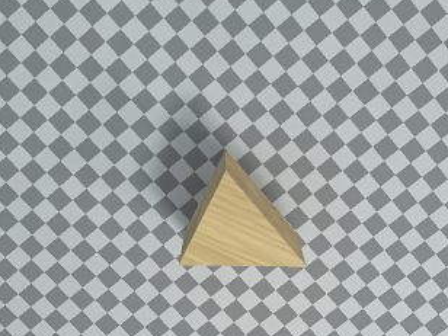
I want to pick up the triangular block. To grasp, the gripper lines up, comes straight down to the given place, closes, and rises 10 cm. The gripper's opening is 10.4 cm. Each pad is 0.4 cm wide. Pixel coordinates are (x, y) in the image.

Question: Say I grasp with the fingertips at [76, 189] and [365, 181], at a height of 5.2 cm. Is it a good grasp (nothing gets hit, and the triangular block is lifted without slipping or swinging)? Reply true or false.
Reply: false
